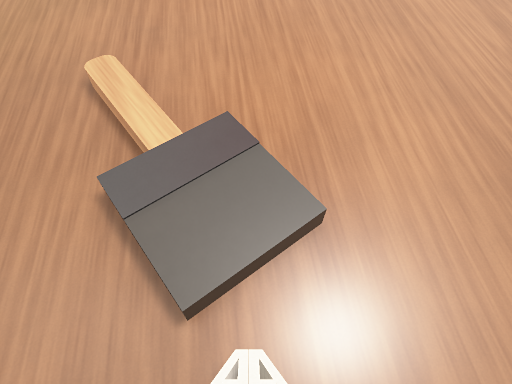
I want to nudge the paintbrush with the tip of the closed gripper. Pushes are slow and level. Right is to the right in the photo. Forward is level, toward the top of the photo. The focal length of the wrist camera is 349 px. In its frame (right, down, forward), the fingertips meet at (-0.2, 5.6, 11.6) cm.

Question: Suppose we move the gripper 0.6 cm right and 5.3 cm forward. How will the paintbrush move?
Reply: It slides, and turns counterclockwise by about 10° (seen from above).

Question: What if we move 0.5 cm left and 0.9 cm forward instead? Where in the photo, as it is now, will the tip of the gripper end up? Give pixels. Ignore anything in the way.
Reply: (233, 332)

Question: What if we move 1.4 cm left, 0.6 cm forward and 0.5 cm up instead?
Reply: (207, 337)
